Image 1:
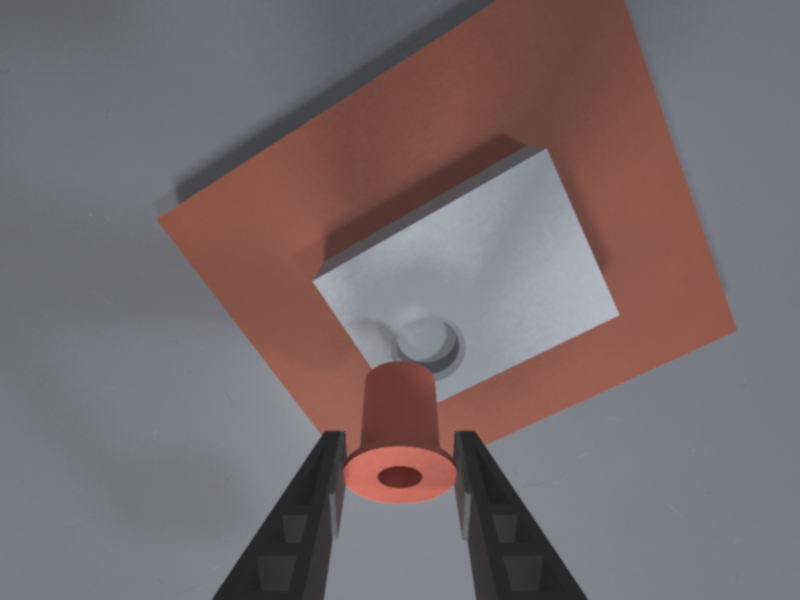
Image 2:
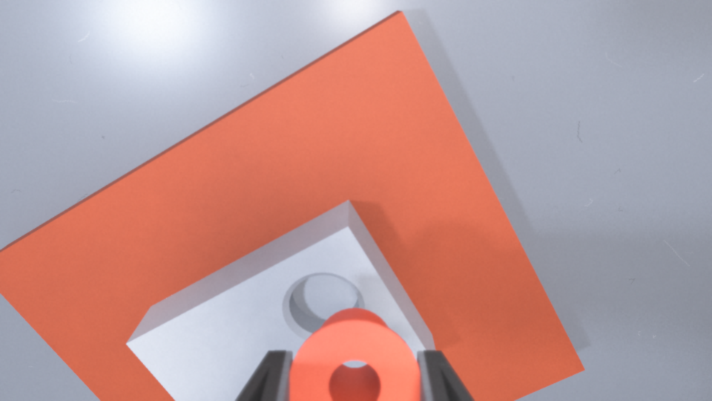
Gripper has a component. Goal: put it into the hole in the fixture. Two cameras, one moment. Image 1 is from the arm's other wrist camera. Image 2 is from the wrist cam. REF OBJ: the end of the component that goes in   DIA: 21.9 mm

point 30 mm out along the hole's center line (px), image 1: [434, 396]
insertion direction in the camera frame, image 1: [0.00, -0.36, 0.93]
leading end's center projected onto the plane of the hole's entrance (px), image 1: [400, 352]
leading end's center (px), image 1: [400, 384]
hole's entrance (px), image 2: [323, 309]
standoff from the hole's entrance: 21.1 mm
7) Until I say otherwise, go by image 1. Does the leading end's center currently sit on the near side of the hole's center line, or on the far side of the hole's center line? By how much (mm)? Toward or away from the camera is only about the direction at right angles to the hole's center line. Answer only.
far side, 0.6 mm
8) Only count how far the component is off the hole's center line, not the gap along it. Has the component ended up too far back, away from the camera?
Yes
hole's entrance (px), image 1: [428, 349]
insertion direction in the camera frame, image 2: [0.00, -0.36, 0.93]
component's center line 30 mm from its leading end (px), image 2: [354, 386]
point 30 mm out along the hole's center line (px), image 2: [317, 371]
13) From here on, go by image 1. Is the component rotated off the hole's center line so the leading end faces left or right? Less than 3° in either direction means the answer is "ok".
ok
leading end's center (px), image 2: [354, 346]
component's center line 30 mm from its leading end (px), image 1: [400, 476]
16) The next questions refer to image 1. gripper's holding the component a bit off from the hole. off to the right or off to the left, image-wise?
to the left
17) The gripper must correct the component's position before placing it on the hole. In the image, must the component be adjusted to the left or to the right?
To the right
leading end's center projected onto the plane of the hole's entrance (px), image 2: [354, 305]
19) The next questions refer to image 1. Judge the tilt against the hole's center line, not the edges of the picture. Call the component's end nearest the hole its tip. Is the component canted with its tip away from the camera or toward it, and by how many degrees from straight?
Tip toward the camera, 20.1°
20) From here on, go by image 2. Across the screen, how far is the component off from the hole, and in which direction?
9.8 mm to the right
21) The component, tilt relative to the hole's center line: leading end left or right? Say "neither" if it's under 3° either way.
neither
